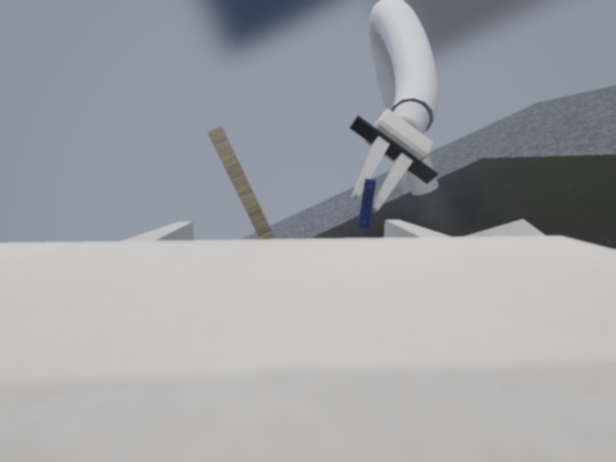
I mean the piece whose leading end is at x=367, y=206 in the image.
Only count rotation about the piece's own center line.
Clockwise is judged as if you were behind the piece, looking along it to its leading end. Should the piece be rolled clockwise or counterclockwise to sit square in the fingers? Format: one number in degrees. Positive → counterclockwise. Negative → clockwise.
+29
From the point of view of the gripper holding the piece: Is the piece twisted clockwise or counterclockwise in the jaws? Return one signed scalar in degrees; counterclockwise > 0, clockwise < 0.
-29
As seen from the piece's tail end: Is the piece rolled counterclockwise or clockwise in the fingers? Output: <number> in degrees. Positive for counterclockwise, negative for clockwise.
-29
